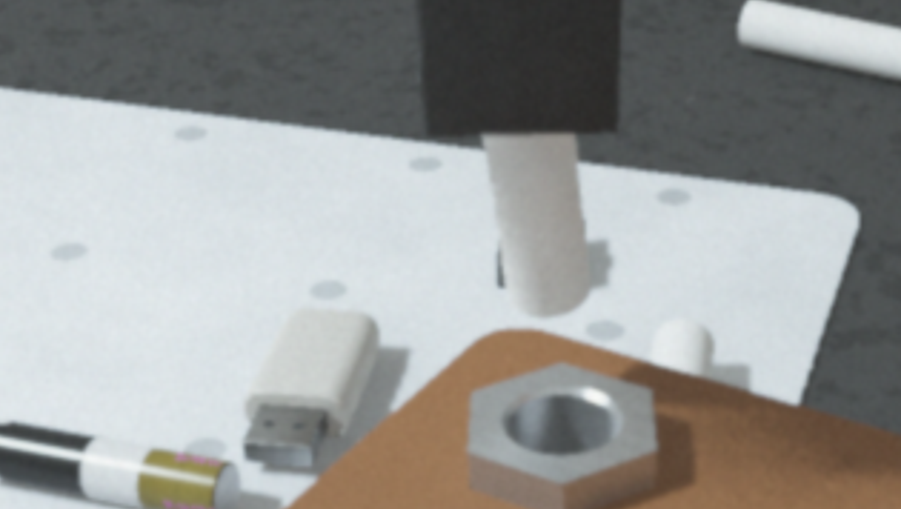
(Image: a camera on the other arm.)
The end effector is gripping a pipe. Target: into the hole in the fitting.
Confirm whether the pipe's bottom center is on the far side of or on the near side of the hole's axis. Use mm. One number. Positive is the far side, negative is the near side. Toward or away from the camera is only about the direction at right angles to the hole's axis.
16
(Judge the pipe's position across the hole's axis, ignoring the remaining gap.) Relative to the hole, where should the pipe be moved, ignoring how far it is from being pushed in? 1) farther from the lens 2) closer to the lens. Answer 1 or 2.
2
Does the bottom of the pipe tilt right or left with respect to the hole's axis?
Right
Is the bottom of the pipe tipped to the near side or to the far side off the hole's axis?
Far side
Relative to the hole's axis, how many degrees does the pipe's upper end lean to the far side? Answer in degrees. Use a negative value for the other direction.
-10
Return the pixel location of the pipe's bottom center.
(549, 290)
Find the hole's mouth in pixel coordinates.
(561, 420)
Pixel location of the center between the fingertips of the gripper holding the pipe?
(515, 72)
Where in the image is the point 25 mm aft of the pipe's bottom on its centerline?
(528, 136)
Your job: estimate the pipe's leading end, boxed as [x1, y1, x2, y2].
[507, 262, 590, 318]
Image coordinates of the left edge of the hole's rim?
(507, 421)
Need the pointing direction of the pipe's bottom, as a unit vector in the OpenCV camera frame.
[0.07, 0.64, 0.76]
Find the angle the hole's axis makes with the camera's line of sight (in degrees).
56 degrees
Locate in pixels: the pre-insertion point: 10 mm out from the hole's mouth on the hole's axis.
(560, 356)
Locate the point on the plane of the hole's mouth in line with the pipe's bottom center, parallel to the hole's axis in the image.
(550, 356)
